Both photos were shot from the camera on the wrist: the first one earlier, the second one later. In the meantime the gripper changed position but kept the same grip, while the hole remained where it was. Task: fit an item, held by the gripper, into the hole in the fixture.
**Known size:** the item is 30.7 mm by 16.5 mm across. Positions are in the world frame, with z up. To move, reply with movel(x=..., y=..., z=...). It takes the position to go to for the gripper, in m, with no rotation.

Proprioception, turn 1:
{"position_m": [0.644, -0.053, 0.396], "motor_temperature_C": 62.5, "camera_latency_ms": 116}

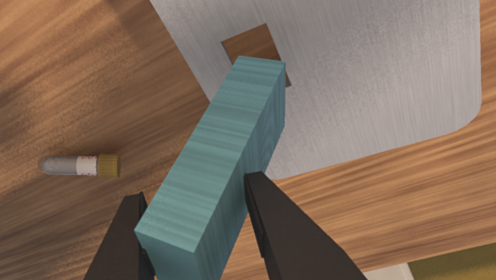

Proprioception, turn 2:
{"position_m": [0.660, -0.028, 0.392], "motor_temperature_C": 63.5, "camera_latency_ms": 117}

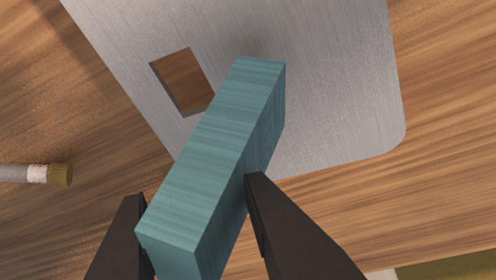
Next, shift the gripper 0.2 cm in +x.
movel(x=0.662, y=-0.028, z=0.392)
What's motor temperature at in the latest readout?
63.5 C
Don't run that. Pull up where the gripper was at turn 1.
[0.644, -0.053, 0.396]
